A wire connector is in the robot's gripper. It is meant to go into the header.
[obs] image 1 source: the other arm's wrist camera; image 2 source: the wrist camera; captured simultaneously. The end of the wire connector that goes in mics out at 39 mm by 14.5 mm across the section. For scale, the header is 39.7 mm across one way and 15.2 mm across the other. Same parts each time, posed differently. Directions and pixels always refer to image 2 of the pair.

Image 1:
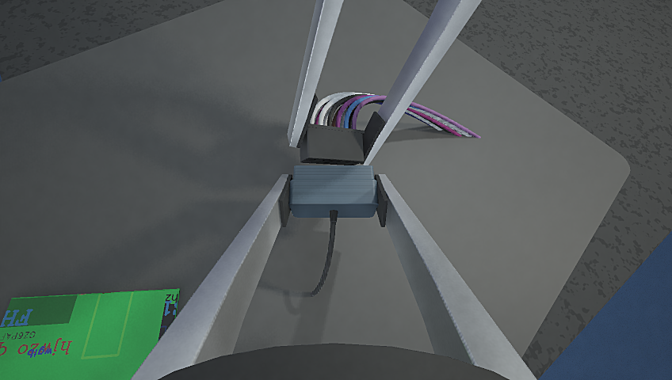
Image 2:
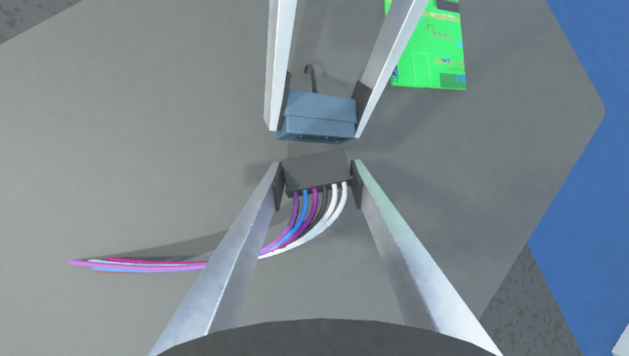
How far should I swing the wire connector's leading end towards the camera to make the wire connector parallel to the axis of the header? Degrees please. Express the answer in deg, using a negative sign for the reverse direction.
+15
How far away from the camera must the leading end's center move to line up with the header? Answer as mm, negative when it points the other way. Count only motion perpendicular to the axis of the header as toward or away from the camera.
-5.6
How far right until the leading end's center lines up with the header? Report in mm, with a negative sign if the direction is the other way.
+2.2
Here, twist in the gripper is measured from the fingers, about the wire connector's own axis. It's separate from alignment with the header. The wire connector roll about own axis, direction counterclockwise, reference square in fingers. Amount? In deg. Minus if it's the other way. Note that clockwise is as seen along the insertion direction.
+1
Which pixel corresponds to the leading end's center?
(313, 158)
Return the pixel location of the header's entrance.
(316, 139)
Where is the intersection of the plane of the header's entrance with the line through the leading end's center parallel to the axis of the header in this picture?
(312, 141)
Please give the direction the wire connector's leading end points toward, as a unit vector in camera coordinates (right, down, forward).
[-0.19, -0.93, 0.32]

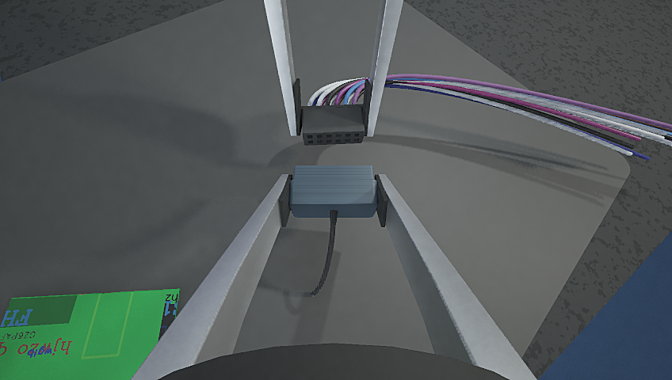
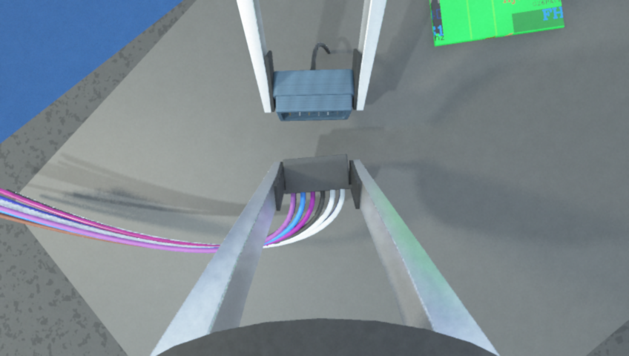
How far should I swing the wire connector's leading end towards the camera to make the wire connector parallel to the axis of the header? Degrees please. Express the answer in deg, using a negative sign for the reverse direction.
+1
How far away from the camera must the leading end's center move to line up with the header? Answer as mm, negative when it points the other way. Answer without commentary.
-2.2
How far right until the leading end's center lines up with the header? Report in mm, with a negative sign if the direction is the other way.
+0.1
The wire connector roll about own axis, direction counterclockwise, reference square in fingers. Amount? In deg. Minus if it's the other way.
0
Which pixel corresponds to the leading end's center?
(314, 158)
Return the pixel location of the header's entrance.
(314, 116)
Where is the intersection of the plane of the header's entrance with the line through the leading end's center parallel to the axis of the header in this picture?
(313, 117)
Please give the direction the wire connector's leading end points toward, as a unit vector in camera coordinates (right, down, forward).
[-0.08, -0.99, 0.09]

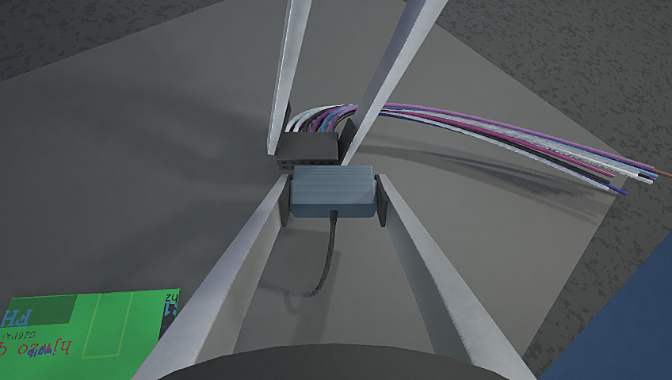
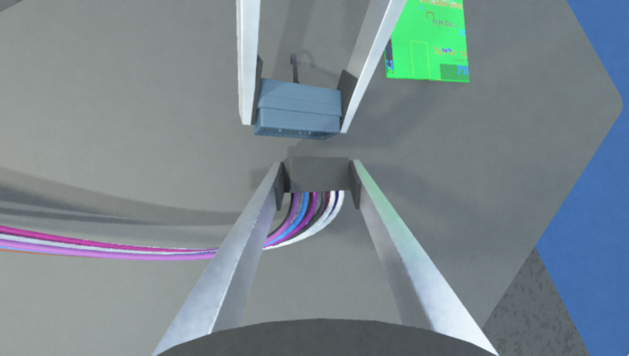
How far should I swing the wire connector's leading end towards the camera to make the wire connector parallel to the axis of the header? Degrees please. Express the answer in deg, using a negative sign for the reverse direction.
-1
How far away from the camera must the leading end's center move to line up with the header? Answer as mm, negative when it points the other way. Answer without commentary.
-16.6
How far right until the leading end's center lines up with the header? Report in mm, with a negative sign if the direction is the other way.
-11.1
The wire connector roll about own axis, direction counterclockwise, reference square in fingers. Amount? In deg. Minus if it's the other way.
-23
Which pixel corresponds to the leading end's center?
(316, 158)
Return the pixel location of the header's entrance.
(296, 134)
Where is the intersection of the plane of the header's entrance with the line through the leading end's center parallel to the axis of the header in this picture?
(315, 139)
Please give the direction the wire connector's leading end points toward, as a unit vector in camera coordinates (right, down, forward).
[-0.04, -1.00, 0.05]
